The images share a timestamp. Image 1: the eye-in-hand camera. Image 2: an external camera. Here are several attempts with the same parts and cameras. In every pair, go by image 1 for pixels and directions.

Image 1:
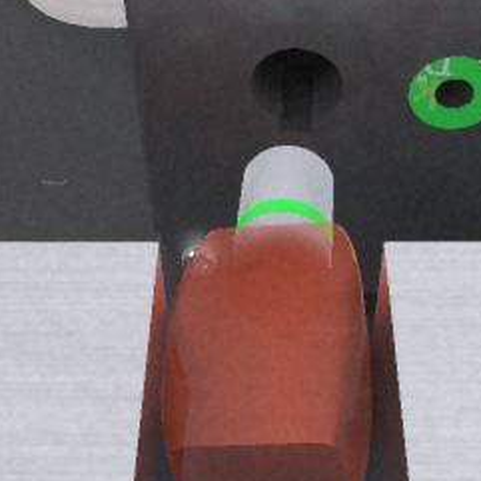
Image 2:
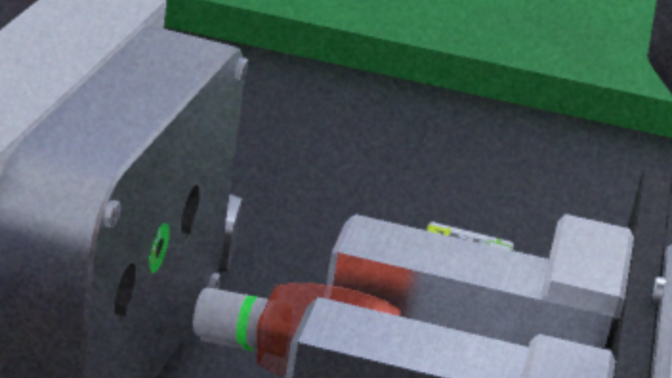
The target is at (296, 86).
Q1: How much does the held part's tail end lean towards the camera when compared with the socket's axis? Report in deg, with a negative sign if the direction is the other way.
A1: 5
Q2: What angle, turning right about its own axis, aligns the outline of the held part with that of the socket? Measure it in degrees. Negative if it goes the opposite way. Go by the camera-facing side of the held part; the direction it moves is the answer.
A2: 9
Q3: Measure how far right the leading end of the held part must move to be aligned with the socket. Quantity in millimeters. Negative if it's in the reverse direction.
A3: -0.1
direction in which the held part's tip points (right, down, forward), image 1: [0.07, -0.67, 0.74]

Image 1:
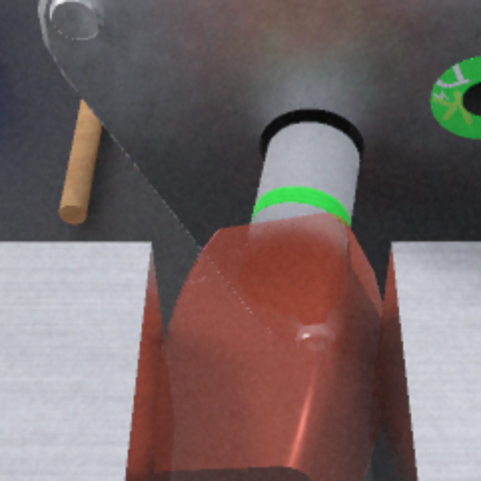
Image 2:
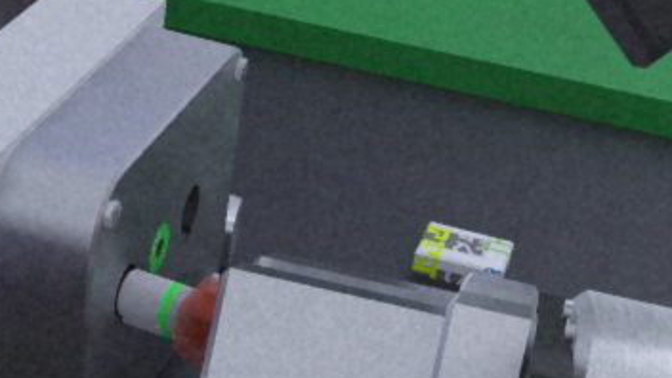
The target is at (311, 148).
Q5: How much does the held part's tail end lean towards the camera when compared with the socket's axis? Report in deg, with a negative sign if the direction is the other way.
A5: -2
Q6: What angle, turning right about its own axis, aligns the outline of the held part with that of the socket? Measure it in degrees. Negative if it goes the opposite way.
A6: -2
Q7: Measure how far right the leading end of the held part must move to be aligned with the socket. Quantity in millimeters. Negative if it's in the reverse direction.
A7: -0.2
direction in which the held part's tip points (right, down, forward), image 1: [0.16, -0.78, 0.61]

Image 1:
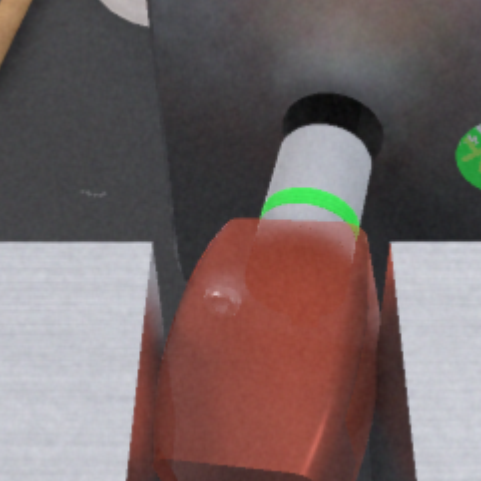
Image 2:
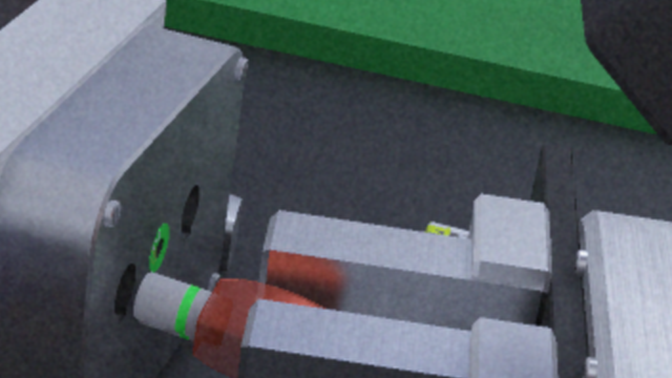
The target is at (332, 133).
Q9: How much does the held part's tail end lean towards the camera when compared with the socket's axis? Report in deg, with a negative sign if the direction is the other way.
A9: -3
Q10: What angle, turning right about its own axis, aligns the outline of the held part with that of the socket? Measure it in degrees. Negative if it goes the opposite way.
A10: 10
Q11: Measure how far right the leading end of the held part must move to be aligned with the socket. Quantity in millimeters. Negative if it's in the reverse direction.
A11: 0.0
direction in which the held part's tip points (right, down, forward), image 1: [0.21, -0.77, 0.61]

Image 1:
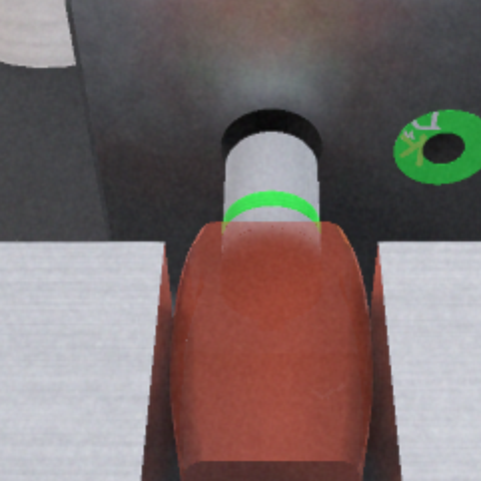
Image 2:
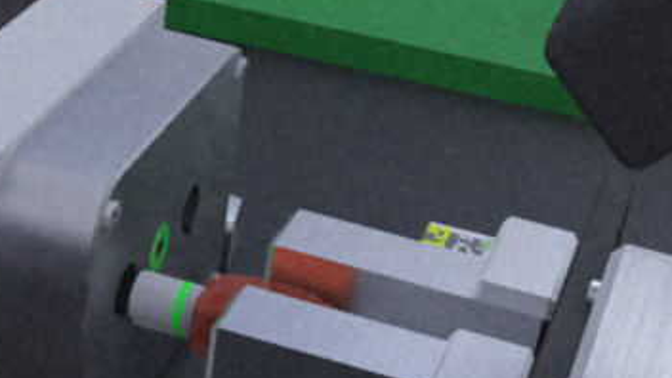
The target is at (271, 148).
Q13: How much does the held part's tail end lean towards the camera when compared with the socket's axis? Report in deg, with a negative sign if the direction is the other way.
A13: 0
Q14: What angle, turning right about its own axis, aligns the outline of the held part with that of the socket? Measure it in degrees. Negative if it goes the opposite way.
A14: 0
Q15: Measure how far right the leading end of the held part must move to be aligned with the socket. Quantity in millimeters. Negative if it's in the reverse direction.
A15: 0.0
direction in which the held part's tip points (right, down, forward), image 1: [0.00, -0.74, 0.68]

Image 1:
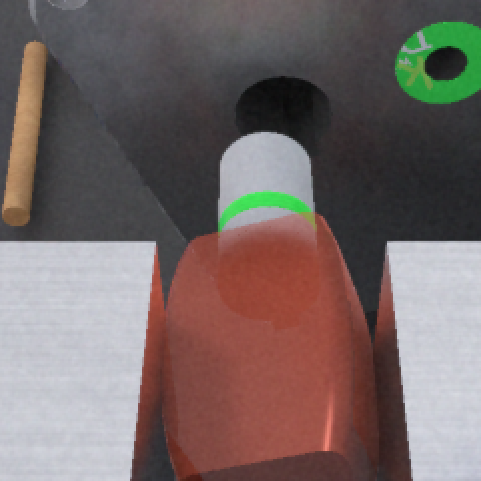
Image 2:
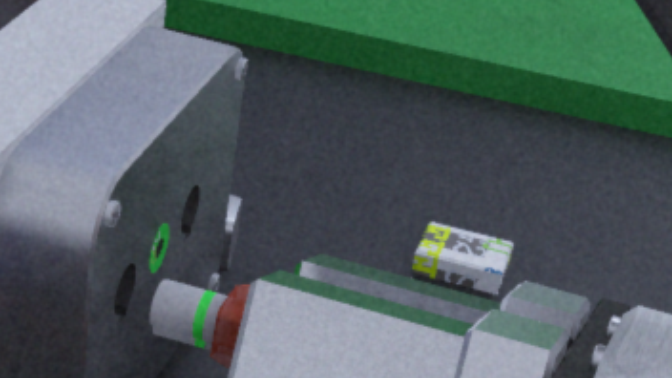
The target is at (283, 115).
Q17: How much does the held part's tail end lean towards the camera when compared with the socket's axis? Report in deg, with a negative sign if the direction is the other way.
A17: 0
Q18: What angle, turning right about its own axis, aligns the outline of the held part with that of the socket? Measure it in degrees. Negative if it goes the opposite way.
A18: -5
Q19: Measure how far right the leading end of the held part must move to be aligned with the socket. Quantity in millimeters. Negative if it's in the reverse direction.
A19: 1.8
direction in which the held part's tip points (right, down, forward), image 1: [-0.03, -0.74, 0.68]

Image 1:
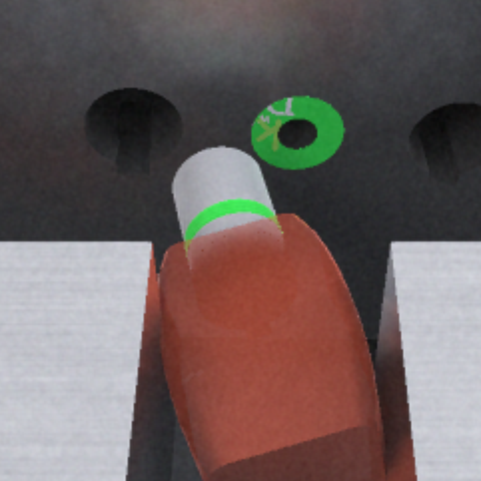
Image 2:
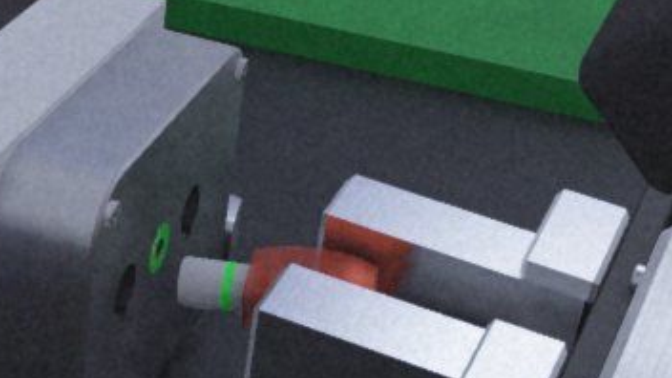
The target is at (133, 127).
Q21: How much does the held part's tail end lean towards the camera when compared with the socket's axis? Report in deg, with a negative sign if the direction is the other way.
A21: 4
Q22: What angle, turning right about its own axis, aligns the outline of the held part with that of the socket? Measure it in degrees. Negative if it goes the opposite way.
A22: 16
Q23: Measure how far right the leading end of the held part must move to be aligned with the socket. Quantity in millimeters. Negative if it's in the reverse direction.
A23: -7.8
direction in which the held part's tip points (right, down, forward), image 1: [-0.21, -0.66, 0.72]
